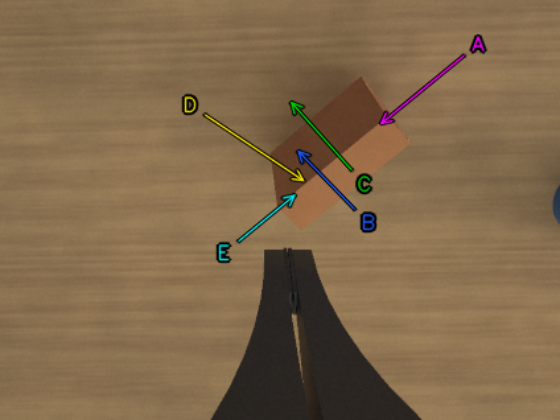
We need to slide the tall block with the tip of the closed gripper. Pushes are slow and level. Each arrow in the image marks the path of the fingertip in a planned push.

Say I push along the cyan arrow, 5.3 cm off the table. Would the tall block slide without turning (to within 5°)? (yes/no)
yes
